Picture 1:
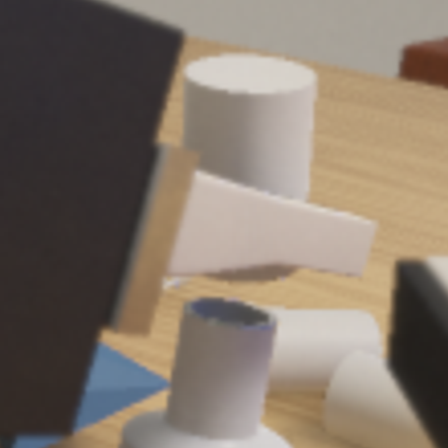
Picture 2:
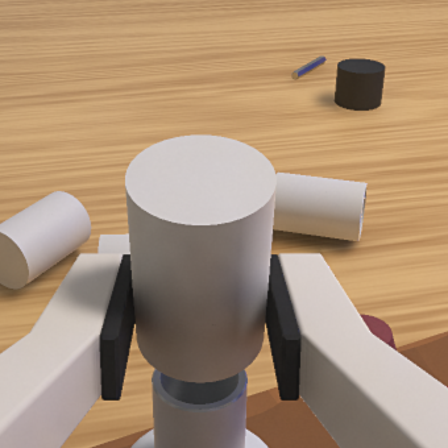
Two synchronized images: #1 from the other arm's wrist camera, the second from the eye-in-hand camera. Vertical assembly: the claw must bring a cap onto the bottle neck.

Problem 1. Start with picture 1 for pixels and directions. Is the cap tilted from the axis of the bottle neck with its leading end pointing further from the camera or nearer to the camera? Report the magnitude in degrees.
further, 9°

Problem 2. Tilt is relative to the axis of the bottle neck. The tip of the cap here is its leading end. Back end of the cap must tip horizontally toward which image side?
Right

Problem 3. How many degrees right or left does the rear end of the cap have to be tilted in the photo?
5° right.
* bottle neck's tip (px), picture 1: (230, 311)
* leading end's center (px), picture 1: (240, 258)
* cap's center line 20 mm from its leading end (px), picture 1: (246, 142)
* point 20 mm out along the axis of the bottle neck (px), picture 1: (250, 194)
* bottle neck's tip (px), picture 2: (199, 376)
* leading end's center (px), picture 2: (200, 332)
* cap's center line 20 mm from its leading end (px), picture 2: (200, 239)
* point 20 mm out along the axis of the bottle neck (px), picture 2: (199, 277)
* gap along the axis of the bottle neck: 9.2 mm
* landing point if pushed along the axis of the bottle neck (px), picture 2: (200, 376)
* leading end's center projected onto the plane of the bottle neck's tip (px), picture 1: (231, 312)

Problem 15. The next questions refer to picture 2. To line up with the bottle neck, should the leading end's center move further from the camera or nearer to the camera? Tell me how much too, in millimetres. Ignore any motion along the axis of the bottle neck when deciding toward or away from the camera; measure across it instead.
0.0 mm

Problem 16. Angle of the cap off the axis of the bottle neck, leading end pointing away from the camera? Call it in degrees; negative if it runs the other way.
10
